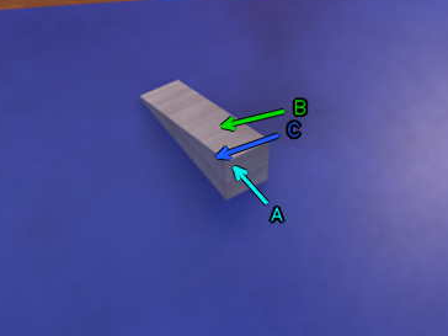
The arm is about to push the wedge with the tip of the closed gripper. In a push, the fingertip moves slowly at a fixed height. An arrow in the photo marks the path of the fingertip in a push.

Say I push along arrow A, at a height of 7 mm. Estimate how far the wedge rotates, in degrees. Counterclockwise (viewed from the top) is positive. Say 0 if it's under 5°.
0
